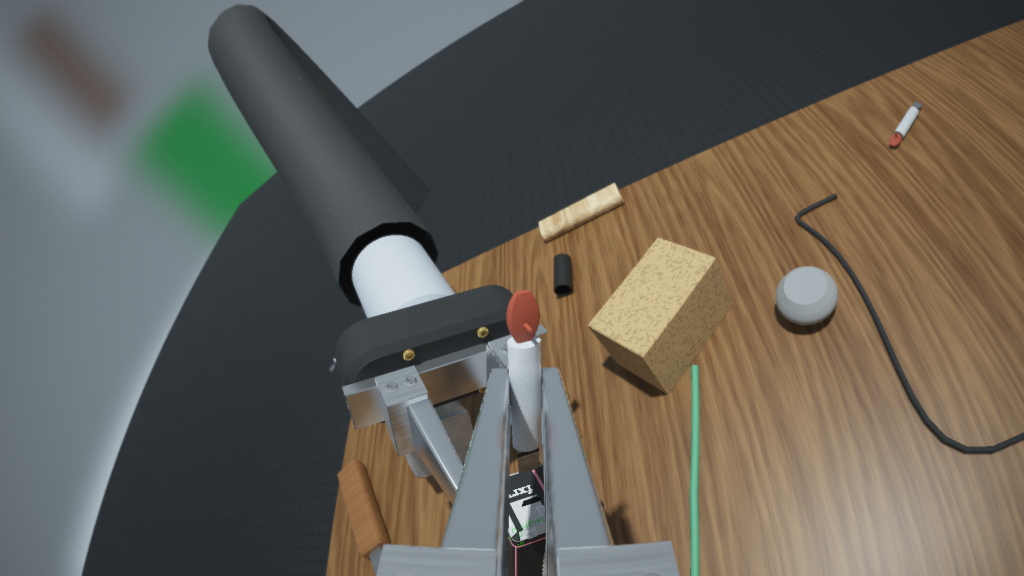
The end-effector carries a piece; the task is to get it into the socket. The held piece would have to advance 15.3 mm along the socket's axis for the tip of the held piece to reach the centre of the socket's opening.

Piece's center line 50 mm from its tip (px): (523, 319)
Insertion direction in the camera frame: [0.01, 0.87, 0.49]
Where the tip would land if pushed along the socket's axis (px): (527, 499)
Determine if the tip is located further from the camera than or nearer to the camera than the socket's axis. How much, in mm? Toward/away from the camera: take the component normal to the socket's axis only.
0 mm
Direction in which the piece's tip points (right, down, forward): [0.04, 0.91, 0.41]
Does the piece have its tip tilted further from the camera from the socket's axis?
No
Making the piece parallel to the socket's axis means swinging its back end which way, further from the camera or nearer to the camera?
Nearer
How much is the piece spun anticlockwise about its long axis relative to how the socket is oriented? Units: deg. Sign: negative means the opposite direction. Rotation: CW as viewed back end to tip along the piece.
0
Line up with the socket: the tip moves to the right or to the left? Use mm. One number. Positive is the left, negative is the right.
-1
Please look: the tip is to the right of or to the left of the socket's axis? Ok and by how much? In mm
Left, 1 mm
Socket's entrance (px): (531, 500)
